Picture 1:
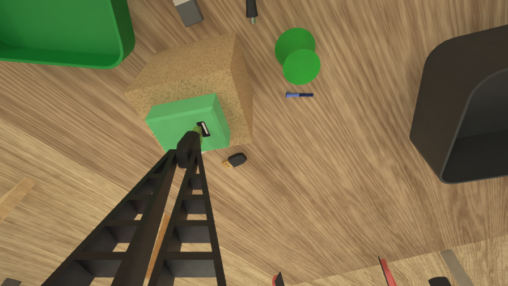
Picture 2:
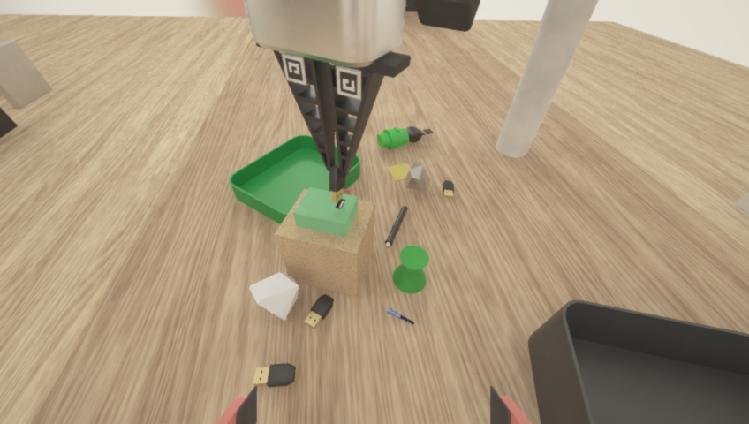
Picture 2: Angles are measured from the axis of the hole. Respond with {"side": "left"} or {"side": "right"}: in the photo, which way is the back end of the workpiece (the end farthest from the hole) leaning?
{"side": "right"}
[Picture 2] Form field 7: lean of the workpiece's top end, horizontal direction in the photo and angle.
Right, 4°
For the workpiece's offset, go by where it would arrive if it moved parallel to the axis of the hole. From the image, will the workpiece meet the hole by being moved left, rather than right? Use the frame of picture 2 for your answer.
No
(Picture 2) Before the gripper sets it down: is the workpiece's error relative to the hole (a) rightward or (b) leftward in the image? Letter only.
b
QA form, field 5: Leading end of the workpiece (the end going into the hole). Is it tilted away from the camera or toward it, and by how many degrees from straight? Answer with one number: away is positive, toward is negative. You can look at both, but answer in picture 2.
-14°
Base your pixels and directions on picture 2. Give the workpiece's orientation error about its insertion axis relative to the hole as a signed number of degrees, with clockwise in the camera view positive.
13°
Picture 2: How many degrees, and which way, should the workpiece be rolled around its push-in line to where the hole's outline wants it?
13° counterclockwise.
